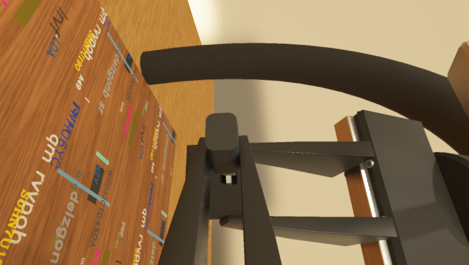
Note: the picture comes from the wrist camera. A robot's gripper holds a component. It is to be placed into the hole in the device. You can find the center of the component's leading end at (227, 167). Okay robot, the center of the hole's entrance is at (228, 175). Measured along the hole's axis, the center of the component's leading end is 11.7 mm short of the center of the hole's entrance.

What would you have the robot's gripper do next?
It's lined up and straight, so guide it straight in.
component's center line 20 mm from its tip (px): (224, 148)
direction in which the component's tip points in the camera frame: [0.03, 0.46, 0.89]
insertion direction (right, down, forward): [0.03, 0.46, 0.89]
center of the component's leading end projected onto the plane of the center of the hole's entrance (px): (228, 175)
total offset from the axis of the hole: 0.0 mm
